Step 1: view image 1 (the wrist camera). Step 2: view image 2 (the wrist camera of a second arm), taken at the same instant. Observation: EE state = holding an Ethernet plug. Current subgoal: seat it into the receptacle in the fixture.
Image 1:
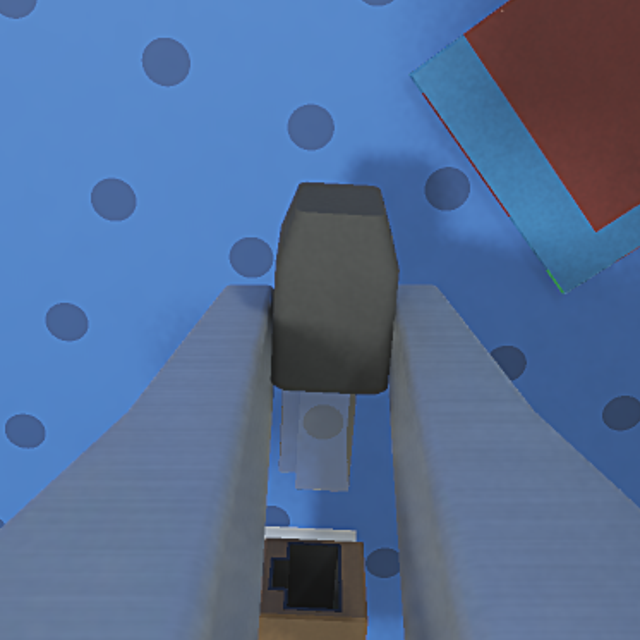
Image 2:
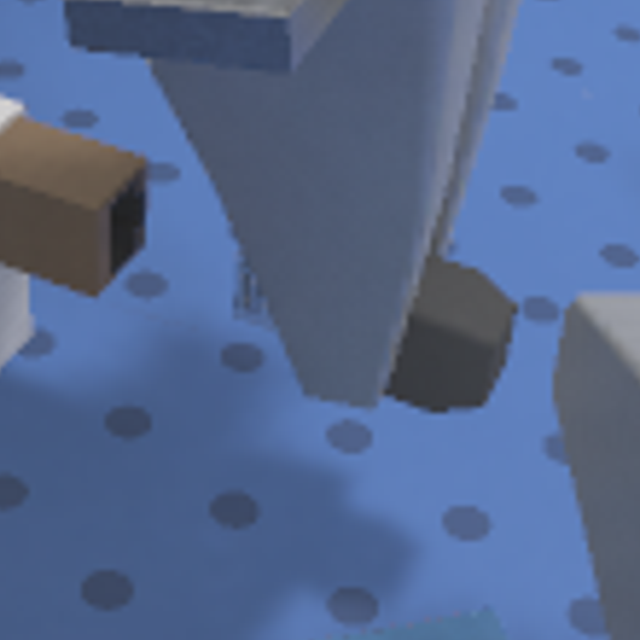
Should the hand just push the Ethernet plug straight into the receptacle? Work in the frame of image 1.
Yes. It's lined up and straight, so push it straight in.
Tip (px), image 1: (321, 463)
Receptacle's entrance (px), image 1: (313, 575)
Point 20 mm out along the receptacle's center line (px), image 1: (322, 453)
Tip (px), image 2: (244, 270)
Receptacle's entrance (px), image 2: (123, 228)
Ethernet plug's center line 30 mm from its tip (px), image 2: (455, 341)
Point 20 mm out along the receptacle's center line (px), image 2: (254, 273)
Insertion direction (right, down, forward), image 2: [-0.87, -0.30, 0.39]
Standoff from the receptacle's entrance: 18.6 mm
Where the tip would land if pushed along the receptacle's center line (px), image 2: (123, 228)
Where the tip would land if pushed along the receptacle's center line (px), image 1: (313, 575)
